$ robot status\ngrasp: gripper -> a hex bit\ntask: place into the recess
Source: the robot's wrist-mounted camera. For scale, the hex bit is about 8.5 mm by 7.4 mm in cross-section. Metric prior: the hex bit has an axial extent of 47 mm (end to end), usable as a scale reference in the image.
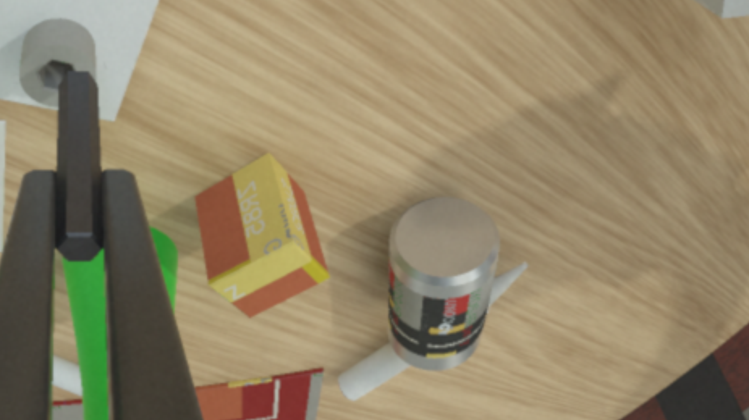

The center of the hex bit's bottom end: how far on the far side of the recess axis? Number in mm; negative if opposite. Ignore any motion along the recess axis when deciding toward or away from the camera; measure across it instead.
-5
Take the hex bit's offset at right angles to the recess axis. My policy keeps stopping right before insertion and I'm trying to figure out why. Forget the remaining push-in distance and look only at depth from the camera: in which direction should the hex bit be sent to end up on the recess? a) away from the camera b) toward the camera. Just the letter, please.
a
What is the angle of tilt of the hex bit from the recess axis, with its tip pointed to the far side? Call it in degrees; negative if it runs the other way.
0
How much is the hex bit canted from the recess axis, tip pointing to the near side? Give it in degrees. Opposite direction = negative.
0
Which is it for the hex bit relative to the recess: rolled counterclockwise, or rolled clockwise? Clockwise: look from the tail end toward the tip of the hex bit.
counterclockwise
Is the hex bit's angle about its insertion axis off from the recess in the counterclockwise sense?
Yes.
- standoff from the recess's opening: 8 mm
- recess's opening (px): (57, 76)
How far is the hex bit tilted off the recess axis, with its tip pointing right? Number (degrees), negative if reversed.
0
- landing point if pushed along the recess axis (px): (78, 60)
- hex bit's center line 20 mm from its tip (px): (78, 144)
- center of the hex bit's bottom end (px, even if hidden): (78, 83)
